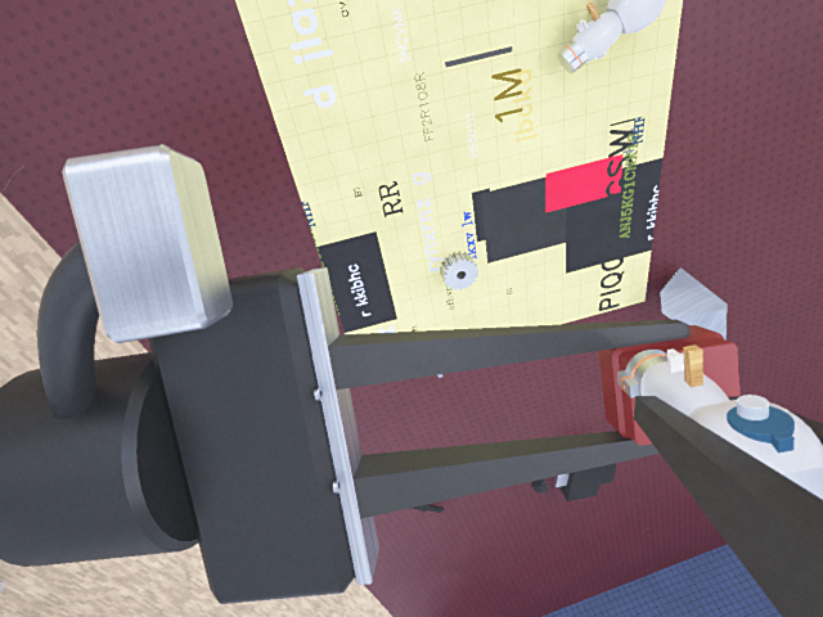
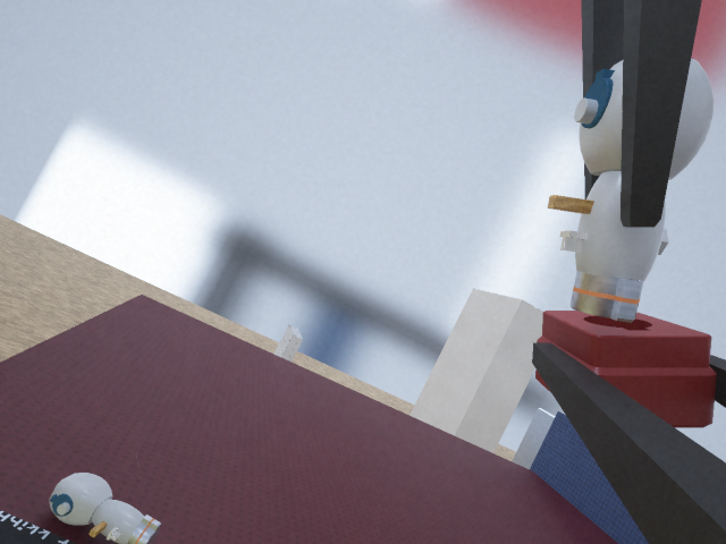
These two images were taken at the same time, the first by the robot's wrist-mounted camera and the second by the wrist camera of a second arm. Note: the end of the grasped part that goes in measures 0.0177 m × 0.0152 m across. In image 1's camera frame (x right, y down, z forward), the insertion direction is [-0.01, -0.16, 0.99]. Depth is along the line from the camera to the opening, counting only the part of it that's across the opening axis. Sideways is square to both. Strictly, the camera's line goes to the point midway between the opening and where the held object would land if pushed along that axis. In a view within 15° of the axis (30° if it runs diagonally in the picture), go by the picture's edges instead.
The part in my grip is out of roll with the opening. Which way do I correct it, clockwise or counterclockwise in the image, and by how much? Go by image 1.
Clockwise, by 2°.

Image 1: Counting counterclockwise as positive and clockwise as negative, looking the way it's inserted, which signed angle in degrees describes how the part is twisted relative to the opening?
2°
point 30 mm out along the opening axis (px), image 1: (746, 431)
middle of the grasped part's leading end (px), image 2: (601, 313)
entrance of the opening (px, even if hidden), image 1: (686, 395)
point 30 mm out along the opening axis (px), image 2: (622, 217)
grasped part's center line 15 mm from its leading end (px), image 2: (613, 256)

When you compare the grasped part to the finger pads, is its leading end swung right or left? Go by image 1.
left
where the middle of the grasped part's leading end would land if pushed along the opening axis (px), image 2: (600, 332)
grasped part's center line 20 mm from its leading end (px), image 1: (682, 401)
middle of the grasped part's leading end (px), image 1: (648, 371)
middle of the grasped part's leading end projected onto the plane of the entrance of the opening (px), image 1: (641, 366)

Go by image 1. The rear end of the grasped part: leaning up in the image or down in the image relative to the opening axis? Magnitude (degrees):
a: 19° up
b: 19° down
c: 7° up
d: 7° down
d

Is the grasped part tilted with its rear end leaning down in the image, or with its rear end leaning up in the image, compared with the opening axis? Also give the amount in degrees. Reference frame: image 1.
7° down
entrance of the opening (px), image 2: (616, 321)

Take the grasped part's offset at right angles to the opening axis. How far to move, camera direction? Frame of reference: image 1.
18.0 mm away from the camera.

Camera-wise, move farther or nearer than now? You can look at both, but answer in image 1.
Farther

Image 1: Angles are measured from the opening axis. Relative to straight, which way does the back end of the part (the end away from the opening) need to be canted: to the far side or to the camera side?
Camera side

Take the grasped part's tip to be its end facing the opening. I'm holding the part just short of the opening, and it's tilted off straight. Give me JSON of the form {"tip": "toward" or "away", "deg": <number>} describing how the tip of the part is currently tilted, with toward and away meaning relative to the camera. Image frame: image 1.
{"tip": "toward", "deg": 5}

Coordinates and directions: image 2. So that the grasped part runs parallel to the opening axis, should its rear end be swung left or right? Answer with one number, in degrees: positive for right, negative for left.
-8

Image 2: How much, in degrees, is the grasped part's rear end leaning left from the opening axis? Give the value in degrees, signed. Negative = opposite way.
-8
